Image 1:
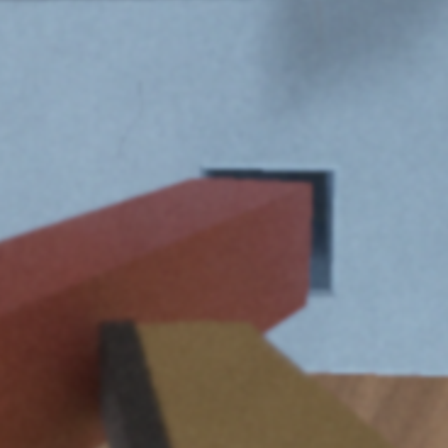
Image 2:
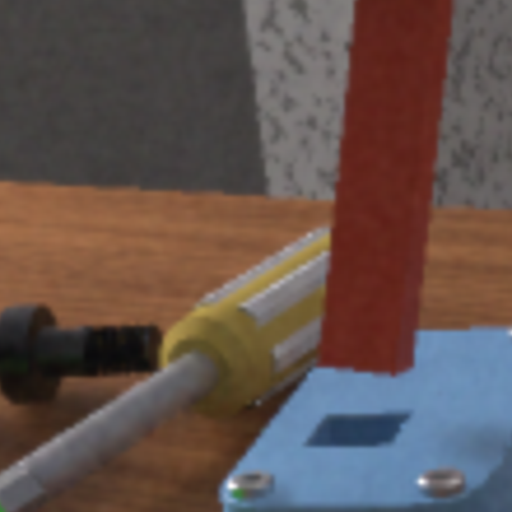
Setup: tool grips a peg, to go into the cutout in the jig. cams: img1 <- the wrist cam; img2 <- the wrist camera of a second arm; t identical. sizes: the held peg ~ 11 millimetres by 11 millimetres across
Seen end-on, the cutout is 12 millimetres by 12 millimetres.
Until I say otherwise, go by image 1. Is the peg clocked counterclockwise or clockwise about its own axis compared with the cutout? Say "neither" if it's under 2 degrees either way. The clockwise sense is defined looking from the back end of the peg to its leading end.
neither
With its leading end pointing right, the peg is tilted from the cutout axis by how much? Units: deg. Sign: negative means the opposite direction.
+14
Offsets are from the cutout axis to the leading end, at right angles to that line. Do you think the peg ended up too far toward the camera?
Yes
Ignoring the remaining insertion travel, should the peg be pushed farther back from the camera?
Yes.
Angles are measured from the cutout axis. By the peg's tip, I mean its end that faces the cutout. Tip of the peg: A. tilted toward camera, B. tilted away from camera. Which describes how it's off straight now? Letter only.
B
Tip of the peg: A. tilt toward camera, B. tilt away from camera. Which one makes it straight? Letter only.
A
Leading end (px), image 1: [249, 240]
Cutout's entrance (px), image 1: [269, 230]
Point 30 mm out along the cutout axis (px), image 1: [268, 337]
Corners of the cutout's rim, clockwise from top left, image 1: [205, 169], [334, 170], [332, 292], [205, 289]
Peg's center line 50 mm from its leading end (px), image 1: [52, 335]
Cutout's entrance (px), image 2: [358, 429]
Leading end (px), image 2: [365, 367]
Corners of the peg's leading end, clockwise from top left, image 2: [317, 366], [337, 359], [413, 369], [394, 376]
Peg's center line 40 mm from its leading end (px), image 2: [397, 75]
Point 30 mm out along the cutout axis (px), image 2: [334, 222]
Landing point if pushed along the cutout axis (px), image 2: [372, 425]
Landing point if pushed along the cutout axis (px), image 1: [250, 214]
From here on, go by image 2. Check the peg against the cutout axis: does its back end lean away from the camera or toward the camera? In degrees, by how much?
Away, 11 degrees
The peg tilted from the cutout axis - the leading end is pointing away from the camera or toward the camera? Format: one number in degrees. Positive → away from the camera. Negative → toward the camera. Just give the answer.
-11
